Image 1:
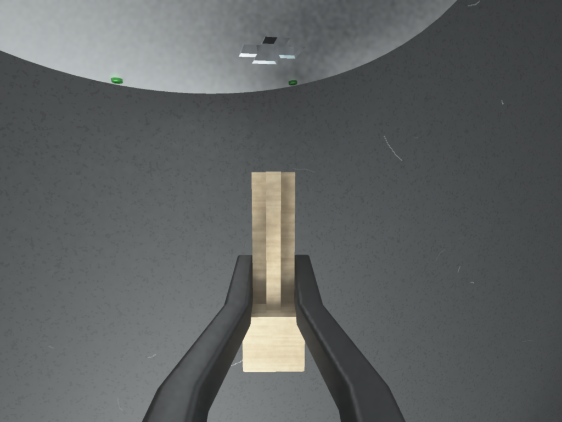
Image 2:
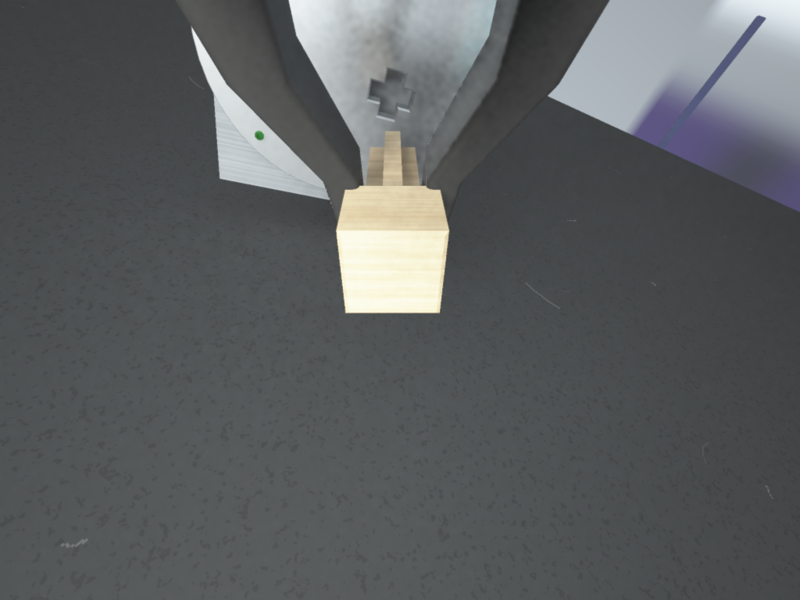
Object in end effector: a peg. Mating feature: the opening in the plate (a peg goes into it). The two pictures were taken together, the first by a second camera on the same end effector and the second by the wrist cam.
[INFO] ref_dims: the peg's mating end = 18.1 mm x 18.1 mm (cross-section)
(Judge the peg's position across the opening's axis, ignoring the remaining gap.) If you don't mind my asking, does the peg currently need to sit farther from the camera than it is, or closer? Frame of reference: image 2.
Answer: closer
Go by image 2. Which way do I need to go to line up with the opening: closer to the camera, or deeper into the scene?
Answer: Closer to the camera.
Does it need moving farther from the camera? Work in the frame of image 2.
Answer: No.
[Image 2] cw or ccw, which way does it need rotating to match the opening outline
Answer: cw
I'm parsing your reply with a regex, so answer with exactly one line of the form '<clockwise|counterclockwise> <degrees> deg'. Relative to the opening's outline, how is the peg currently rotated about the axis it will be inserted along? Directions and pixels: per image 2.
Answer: counterclockwise 14.7 deg
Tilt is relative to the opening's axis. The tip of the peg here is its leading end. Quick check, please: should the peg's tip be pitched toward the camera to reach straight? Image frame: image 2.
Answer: Yes
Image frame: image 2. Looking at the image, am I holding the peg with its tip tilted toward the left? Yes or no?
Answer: No
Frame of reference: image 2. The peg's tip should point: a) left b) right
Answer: a
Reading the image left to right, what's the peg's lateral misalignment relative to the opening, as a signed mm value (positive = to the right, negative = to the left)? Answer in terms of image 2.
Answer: -3.6 mm
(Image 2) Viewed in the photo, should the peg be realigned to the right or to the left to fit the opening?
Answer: Right
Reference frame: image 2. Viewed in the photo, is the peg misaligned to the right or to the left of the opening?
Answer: Left
